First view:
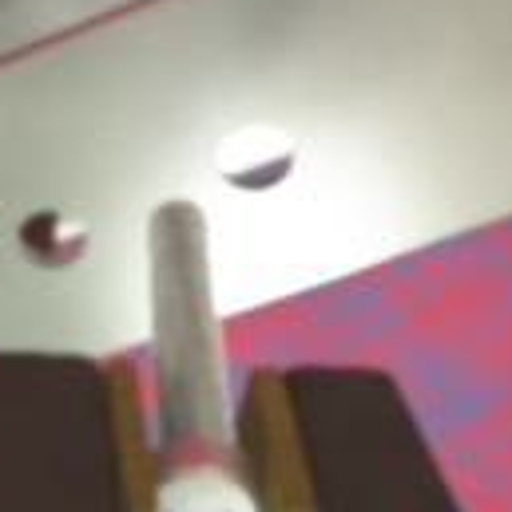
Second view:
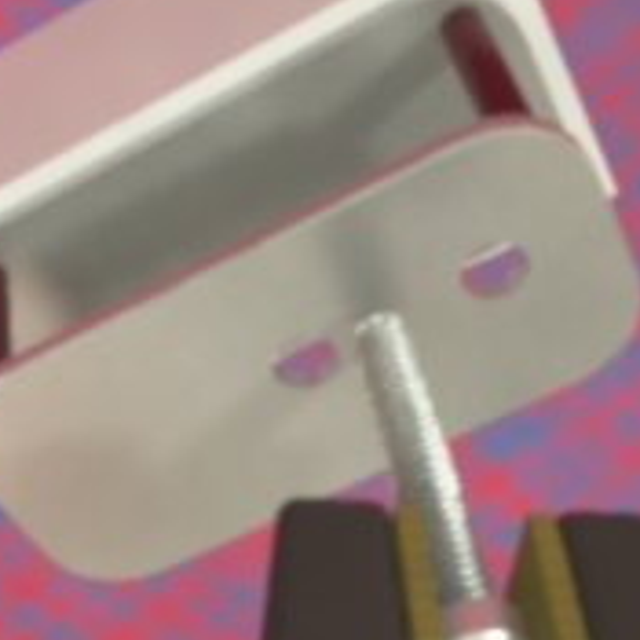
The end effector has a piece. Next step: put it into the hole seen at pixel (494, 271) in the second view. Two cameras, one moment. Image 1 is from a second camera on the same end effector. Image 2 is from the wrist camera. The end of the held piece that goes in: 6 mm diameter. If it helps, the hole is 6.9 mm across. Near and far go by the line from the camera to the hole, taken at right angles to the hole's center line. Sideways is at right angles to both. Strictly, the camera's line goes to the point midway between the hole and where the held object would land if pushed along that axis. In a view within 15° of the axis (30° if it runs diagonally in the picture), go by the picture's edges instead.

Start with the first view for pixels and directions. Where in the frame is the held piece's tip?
(178, 224)

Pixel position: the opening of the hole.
(51, 240)

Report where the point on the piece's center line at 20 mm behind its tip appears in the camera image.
(186, 347)

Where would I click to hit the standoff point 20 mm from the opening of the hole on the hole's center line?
(45, 367)

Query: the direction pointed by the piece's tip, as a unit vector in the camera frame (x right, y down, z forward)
[0.10, -0.59, 0.80]

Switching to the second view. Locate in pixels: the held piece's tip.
(381, 335)

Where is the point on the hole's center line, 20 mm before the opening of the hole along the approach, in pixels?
(549, 402)

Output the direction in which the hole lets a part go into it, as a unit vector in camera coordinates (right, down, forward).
[-0.10, -0.70, 0.71]

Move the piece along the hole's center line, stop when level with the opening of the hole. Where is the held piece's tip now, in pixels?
(375, 316)

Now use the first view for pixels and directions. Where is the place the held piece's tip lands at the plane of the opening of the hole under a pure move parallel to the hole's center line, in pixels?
(177, 206)

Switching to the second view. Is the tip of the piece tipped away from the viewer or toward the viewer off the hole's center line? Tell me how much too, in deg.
2 degrees toward

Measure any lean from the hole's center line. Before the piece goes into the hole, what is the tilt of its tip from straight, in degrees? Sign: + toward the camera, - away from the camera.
+2°

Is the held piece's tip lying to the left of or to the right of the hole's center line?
left

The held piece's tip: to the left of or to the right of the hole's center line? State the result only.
left

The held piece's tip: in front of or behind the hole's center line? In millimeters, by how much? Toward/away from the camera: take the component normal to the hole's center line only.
0.0 mm
